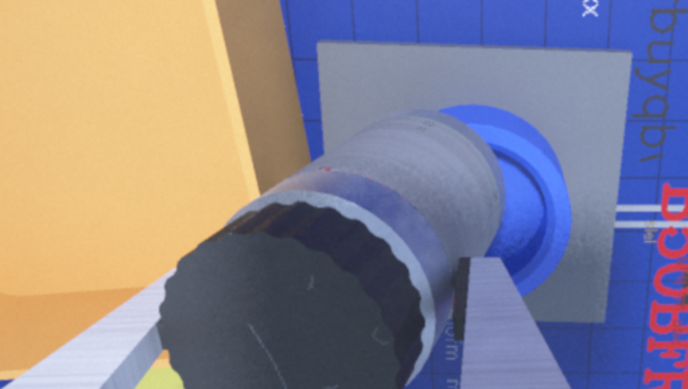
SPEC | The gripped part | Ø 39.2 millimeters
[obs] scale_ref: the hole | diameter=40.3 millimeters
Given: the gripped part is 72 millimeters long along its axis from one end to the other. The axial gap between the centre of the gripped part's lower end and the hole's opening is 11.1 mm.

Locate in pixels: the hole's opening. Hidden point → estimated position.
(470, 222)
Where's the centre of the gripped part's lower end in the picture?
(427, 188)
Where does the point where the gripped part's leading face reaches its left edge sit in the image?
(357, 171)
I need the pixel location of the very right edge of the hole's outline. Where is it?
(546, 234)
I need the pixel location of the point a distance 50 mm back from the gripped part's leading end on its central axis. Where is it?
(340, 281)
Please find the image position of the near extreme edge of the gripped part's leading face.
(437, 117)
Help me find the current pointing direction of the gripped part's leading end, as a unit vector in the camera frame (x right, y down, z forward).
[0.20, -0.36, 0.91]
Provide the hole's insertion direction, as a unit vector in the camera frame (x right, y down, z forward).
[-0.01, -0.39, 0.92]
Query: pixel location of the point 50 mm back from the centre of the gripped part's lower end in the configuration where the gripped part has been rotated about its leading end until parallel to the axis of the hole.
(401, 291)
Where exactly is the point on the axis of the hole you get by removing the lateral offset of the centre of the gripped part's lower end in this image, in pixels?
(469, 240)
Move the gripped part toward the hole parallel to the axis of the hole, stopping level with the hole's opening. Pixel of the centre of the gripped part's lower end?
(431, 172)
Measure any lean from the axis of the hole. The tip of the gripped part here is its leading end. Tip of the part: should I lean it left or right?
Left.
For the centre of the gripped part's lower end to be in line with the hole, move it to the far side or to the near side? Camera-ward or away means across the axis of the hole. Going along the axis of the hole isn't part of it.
far side
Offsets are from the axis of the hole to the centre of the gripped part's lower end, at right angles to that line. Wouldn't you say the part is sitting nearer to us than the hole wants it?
Yes
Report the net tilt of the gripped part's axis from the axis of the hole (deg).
12°
